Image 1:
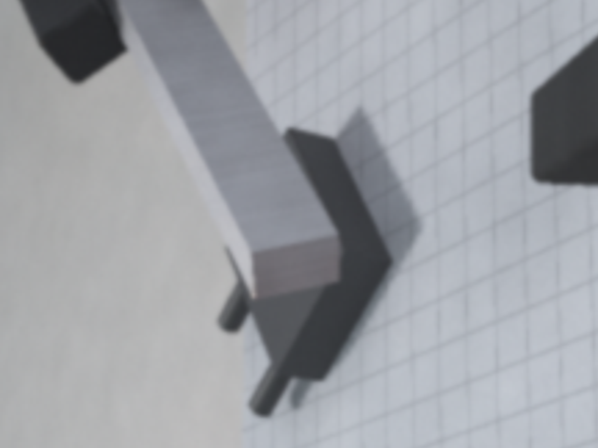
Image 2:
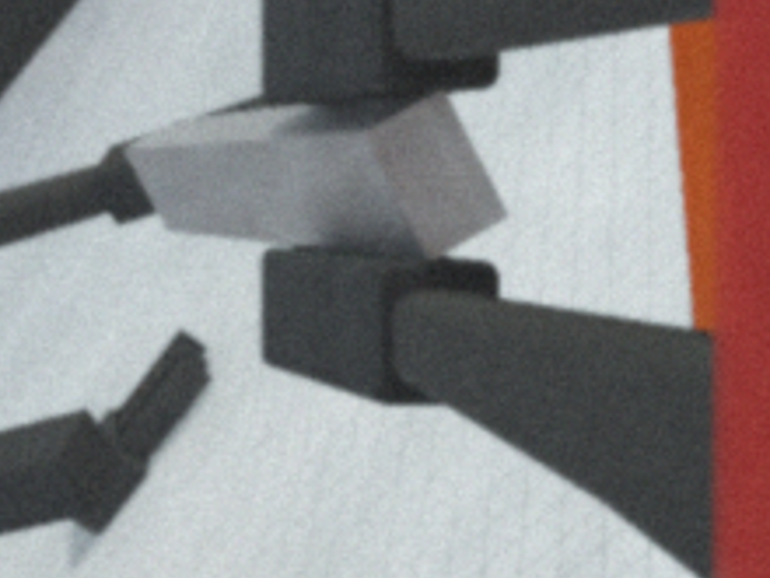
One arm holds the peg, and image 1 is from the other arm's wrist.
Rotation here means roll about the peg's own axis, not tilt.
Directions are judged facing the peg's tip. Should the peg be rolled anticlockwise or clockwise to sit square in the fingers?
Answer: anticlockwise
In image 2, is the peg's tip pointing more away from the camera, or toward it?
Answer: away
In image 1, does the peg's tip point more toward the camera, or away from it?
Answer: toward
